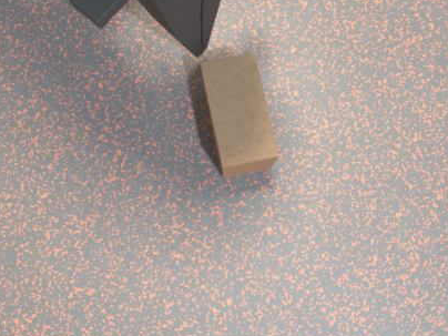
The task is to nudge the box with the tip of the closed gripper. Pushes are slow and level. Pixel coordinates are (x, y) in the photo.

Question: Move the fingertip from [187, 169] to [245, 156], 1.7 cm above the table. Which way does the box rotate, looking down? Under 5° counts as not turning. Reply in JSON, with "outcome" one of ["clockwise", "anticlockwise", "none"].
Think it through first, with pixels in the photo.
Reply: In the photo, it goes mostly right.
The center of mass is at [237, 119].
The push's line passes below the center of mass.
Pushing right, below the center of mass, turns it counterclockwise.
Answer: {"outcome": "anticlockwise"}
